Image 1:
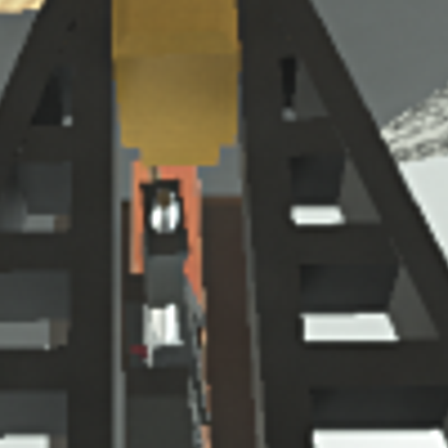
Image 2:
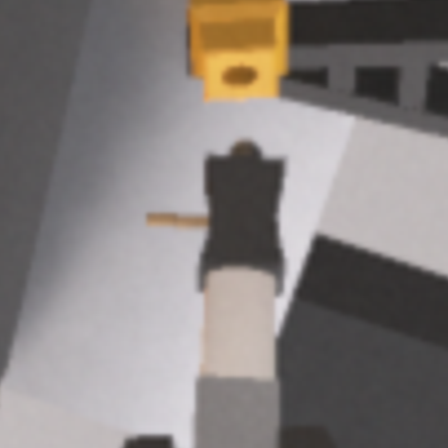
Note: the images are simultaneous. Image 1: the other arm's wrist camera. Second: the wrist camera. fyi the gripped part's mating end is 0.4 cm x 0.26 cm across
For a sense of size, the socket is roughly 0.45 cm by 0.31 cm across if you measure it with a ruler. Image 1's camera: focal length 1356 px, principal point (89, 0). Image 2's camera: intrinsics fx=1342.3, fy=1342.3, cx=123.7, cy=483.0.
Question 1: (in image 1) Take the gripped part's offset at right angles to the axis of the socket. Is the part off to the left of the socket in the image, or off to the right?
It's off to the left.

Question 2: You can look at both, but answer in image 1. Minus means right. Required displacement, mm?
-1.8 mm

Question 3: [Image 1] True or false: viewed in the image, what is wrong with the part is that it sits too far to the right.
False

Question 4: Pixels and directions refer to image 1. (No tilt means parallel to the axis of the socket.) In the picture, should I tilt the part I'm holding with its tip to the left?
Yes

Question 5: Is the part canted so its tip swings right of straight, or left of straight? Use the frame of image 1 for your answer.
Right

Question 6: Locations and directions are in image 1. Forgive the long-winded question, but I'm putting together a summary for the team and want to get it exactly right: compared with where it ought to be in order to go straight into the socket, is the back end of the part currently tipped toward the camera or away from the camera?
Away

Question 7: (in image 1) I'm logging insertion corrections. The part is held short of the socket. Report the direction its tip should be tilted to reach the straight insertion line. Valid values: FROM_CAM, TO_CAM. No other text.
FROM_CAM
